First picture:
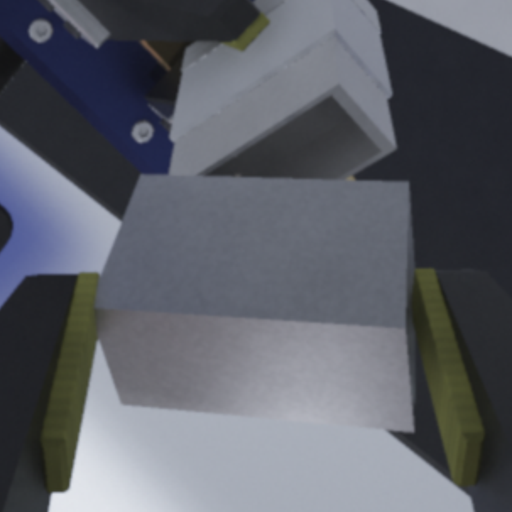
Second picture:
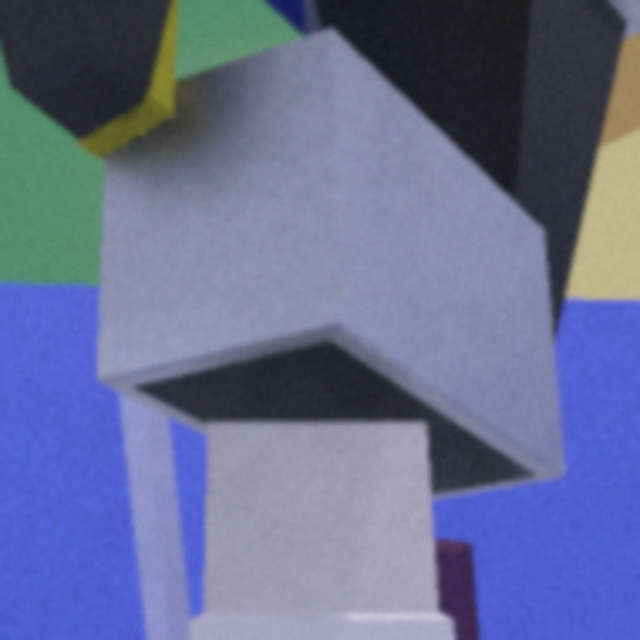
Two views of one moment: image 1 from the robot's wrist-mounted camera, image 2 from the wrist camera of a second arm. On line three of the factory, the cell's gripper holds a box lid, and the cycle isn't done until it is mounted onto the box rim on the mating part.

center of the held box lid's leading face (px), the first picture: (278, 225)
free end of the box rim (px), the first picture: (278, 172)
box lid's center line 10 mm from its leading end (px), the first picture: (265, 293)
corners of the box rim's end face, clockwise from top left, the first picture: (164, 194), (339, 83), (396, 148), (224, 252)
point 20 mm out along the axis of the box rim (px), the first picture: (277, 293)
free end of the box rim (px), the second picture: (311, 534)
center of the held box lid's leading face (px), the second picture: (350, 434)
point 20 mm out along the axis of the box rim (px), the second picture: (306, 277)
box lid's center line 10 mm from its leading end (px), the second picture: (346, 294)
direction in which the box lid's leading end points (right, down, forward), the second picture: [0.01, 0.90, -0.44]
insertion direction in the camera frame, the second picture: [0.00, 0.81, -0.59]
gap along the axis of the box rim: 6.1 mm
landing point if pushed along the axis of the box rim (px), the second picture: (353, 520)
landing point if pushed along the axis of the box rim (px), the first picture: (279, 192)
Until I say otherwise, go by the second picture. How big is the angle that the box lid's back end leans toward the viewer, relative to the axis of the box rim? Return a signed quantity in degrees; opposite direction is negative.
10
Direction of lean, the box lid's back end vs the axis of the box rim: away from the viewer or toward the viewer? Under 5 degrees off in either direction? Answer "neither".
toward
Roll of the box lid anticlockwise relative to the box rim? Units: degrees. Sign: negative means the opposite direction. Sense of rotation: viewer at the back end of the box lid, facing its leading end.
-31
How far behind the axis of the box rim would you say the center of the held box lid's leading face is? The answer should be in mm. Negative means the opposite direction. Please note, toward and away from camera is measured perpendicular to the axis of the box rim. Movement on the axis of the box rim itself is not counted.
-1.8
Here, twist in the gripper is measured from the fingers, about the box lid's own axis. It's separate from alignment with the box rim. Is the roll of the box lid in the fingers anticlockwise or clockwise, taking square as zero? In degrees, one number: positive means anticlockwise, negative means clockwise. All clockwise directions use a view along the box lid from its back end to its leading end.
9
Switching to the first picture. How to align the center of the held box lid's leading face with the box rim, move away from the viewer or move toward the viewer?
toward
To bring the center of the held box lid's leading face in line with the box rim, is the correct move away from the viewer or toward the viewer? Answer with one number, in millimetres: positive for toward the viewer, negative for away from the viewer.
3.3
